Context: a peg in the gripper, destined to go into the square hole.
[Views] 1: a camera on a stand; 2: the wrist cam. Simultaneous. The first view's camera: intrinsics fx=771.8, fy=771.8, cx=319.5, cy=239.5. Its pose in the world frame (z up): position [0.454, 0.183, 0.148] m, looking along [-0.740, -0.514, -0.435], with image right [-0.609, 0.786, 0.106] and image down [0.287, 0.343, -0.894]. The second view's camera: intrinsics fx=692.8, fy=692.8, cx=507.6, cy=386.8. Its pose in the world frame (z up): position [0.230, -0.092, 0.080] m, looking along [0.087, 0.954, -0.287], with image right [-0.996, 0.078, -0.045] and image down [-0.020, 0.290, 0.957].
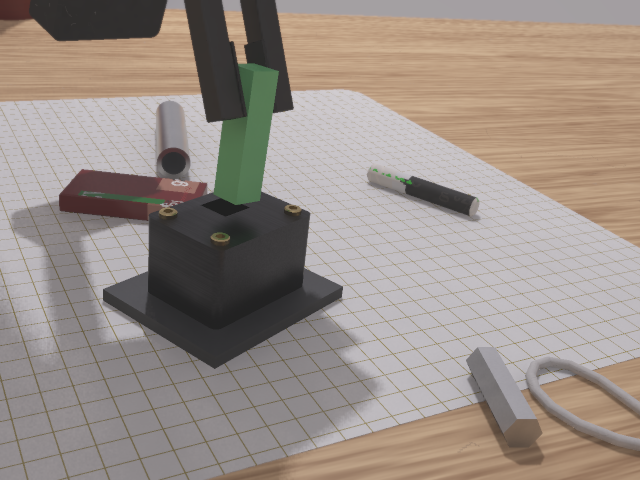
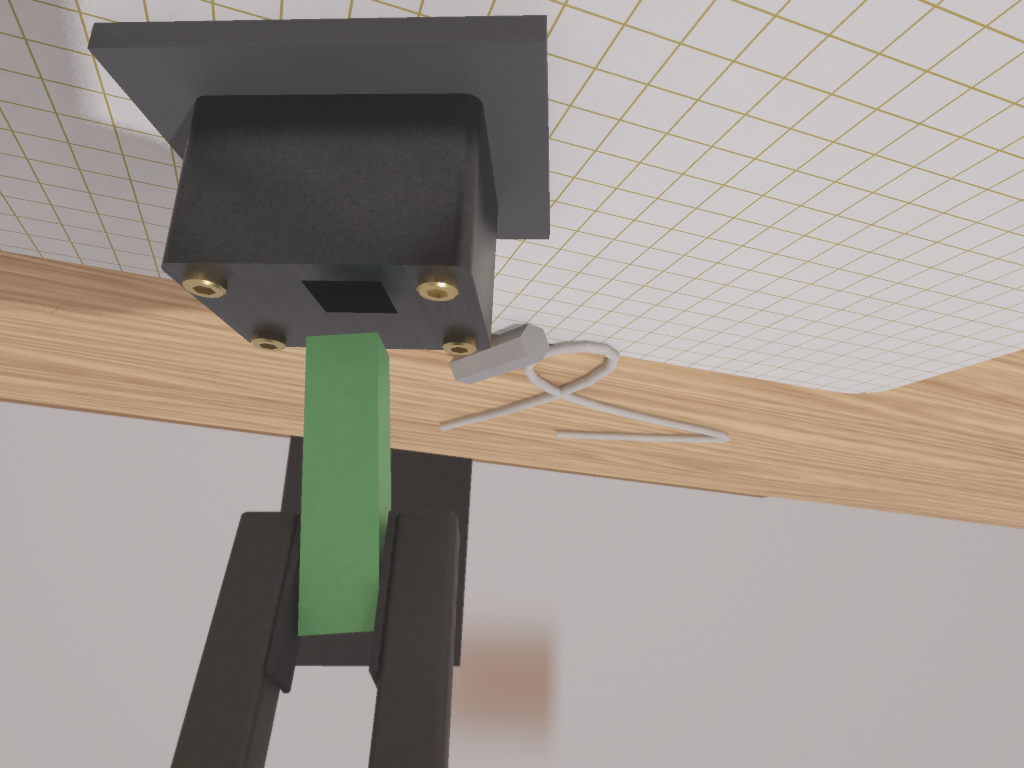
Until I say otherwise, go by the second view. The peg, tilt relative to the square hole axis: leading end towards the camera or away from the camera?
away
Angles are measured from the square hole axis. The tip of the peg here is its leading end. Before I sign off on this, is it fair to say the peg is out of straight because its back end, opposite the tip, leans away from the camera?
No
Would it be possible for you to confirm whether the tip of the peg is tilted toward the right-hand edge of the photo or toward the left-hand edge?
It is tilted toward the left-hand edge.
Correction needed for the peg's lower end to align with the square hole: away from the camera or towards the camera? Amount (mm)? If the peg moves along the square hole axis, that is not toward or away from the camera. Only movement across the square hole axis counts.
towards, 7 mm
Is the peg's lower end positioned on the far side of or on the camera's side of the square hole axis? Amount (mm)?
far side, 7 mm
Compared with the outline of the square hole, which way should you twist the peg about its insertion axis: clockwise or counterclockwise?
Twist it counterclockwise.
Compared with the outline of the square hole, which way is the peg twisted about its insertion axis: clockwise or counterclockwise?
It's twisted clockwise.
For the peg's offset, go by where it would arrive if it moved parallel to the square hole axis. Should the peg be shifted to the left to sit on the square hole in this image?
Yes
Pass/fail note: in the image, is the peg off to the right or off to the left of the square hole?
Off to the right
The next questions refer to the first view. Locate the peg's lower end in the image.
[236, 197]
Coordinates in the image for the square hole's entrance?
[225, 206]
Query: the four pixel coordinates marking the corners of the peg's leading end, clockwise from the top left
[213, 194], [237, 190], [259, 200], [235, 205]
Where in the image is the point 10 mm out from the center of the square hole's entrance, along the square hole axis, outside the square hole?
[226, 180]
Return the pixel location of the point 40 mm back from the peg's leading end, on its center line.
[252, 84]
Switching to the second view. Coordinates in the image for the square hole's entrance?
[351, 297]
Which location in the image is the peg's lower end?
[349, 347]
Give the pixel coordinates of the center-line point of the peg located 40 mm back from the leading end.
[347, 592]
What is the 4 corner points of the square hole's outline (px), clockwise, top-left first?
[300, 280], [380, 281], [398, 313], [326, 312]
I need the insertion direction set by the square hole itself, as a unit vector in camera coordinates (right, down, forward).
[0.04, -0.96, 0.29]
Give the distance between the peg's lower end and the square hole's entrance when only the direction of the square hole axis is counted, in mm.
6 mm
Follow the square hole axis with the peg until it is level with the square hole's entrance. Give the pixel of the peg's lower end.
[353, 313]
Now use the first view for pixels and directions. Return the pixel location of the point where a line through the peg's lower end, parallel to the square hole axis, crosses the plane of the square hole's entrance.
[235, 213]
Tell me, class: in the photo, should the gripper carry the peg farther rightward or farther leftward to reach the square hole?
It should carry it farther leftward.
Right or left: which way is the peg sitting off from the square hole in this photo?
right
